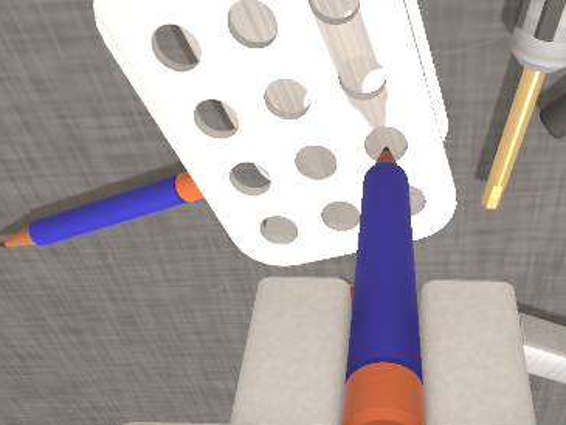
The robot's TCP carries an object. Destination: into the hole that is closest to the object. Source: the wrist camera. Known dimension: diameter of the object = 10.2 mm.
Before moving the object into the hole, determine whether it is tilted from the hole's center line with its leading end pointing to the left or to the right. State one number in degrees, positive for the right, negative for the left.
-0.3
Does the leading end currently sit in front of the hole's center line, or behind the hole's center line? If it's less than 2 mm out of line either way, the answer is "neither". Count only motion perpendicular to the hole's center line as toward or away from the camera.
neither
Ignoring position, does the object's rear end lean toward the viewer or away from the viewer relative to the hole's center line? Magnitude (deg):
toward, 12.6°
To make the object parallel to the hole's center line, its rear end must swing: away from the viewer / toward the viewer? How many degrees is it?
away, 12.6°
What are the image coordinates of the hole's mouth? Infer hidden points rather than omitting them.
[385, 145]
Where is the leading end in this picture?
[386, 148]
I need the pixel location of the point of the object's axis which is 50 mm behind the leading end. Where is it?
[385, 249]
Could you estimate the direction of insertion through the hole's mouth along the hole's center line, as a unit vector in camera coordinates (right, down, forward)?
[0.02, -0.69, 0.72]
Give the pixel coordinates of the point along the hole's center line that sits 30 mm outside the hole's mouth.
[384, 222]
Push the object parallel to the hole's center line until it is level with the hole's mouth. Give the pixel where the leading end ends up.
[386, 145]
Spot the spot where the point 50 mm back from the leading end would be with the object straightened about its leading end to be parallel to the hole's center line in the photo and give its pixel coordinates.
[382, 295]
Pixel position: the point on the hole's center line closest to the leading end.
[385, 148]
